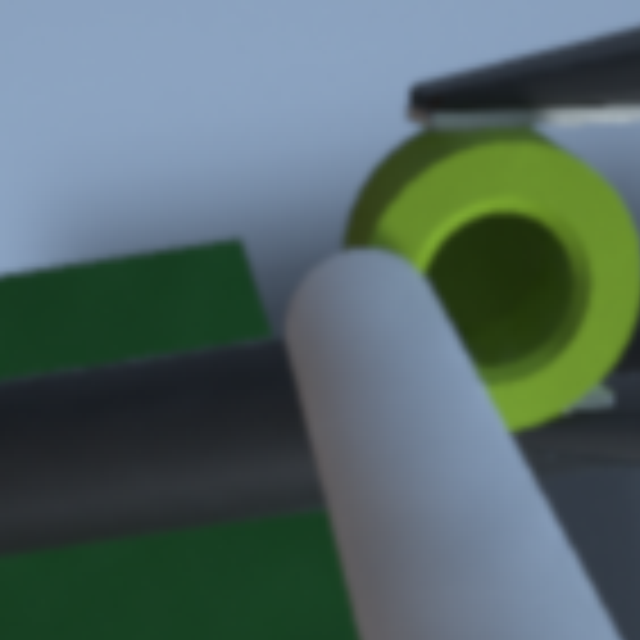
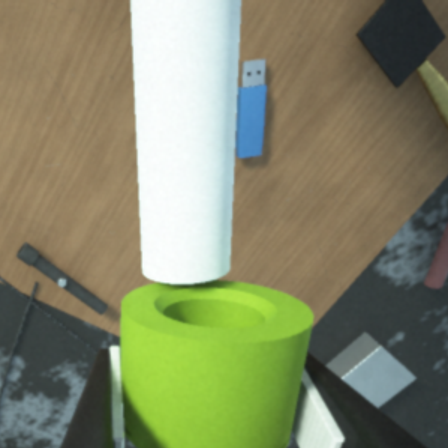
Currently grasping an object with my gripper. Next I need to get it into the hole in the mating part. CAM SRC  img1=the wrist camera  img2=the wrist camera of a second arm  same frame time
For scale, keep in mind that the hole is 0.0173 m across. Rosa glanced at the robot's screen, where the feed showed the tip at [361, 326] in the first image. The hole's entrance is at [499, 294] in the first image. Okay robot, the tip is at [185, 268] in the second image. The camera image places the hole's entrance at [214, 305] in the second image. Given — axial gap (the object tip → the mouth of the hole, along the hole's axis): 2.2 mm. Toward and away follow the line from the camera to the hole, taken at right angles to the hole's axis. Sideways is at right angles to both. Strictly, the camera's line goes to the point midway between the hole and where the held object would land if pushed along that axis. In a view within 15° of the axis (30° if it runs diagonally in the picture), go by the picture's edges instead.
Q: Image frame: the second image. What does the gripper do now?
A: Swing the object's tail end 4 degrees right and 3 degrees away from the camera, pivoting on its tip. Shift the object 5.7 mm right and 14.8 mm toward the camera. Then push it straight in.
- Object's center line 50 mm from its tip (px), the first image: [435, 518]
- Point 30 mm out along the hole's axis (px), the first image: [552, 366]
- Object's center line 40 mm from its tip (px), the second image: [185, 26]
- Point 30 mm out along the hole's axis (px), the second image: [234, 108]
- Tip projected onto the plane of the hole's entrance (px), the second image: [184, 279]
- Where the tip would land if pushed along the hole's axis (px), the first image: [359, 321]
